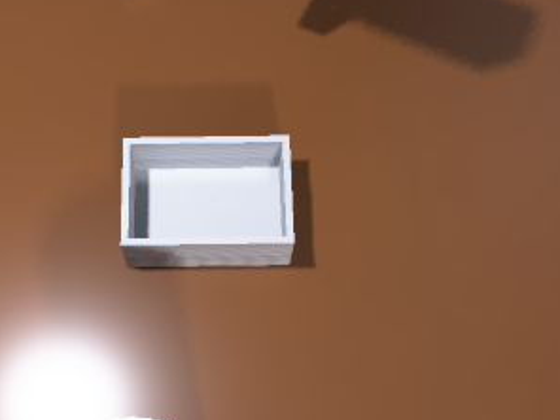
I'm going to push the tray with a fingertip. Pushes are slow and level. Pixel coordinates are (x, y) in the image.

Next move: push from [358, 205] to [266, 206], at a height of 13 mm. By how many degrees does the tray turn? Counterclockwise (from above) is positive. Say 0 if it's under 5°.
0

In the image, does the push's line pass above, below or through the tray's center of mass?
Through it

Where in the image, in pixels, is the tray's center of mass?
[207, 205]
